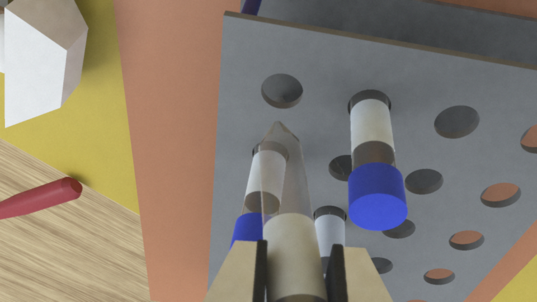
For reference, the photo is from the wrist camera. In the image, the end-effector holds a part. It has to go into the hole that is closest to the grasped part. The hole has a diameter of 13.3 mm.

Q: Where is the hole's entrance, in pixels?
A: (281, 91)
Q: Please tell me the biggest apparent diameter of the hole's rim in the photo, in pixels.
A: 42 px
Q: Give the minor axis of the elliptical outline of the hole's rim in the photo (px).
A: 35 px
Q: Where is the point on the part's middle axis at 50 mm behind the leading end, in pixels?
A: (294, 279)
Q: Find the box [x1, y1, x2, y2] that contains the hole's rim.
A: [260, 73, 303, 108]
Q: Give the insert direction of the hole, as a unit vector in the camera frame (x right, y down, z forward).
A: [0.12, -0.67, 0.73]
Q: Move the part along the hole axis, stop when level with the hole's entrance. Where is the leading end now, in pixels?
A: (282, 92)
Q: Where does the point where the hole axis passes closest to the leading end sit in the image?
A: (276, 123)
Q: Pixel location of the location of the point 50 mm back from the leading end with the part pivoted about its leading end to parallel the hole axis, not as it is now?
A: (250, 281)
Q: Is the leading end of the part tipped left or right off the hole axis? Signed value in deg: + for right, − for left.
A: -10
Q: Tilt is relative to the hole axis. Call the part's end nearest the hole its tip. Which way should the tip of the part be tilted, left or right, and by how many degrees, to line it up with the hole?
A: Right, 10 degrees
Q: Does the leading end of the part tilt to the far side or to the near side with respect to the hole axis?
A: far side
